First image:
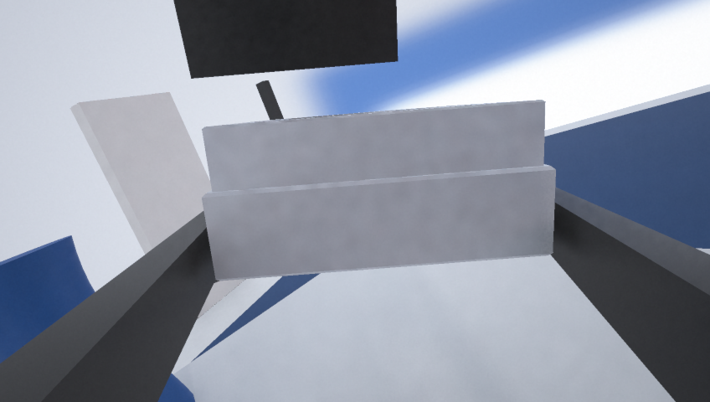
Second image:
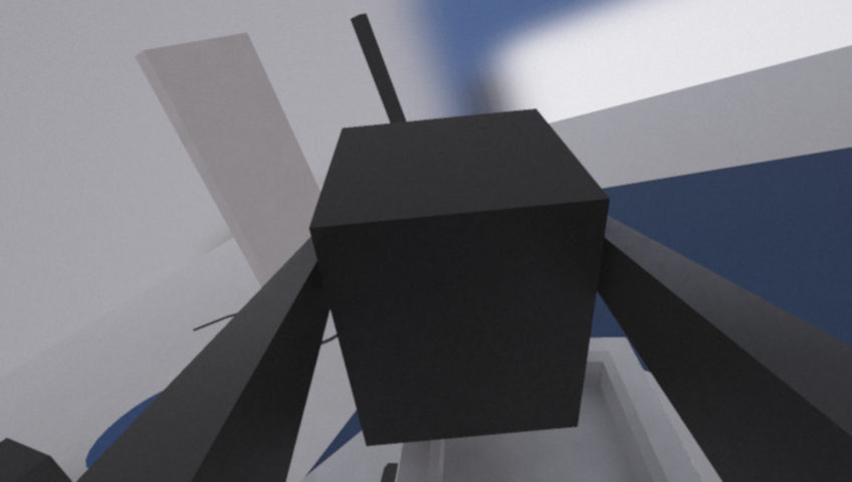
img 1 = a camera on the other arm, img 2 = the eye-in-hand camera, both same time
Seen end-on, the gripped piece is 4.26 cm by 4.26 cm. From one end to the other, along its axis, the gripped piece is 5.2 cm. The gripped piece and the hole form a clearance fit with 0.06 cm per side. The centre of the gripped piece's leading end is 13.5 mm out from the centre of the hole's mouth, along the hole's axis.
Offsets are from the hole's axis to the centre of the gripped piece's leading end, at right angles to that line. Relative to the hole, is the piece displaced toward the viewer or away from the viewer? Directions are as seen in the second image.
Away from the viewer

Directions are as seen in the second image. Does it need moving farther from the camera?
No.

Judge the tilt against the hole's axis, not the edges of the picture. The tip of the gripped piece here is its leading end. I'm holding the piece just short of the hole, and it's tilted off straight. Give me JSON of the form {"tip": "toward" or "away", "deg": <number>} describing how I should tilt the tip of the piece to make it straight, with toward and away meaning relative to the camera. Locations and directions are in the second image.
{"tip": "toward", "deg": 10}

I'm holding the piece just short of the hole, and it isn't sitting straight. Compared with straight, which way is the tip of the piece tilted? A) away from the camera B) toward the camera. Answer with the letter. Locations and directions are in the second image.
A

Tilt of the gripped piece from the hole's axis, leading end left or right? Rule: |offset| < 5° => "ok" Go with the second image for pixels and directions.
ok

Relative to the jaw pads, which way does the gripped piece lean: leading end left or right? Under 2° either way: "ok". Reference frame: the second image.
ok

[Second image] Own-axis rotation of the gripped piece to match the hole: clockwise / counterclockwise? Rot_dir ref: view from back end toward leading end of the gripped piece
Clockwise

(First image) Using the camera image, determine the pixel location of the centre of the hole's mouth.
[366, 112]

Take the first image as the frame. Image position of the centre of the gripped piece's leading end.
[297, 64]

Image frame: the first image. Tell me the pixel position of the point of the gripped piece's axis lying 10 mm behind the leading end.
[292, 21]

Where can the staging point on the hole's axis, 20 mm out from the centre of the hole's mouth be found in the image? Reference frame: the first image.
[360, 28]

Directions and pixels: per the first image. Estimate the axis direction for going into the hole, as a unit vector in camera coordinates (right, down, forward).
[0.08, 0.97, 0.22]

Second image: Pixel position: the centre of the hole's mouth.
[532, 413]

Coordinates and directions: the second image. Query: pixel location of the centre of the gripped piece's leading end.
[460, 357]

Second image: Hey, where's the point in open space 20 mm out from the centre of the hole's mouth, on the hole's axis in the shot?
[533, 343]

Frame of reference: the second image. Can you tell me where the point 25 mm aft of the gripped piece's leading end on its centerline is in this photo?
[454, 273]

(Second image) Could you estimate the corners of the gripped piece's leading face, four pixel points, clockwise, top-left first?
[376, 307], [528, 292], [577, 427], [366, 446]

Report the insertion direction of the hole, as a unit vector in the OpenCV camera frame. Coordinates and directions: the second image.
[0.08, 0.92, 0.39]

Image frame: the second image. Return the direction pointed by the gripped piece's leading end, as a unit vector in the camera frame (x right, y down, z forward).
[0.09, 0.84, 0.54]

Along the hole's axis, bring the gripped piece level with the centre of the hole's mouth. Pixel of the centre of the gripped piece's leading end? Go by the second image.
[463, 401]

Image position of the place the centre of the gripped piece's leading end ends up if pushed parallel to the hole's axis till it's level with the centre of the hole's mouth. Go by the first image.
[303, 117]

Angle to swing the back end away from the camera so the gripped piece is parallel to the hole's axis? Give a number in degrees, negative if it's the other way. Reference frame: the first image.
10
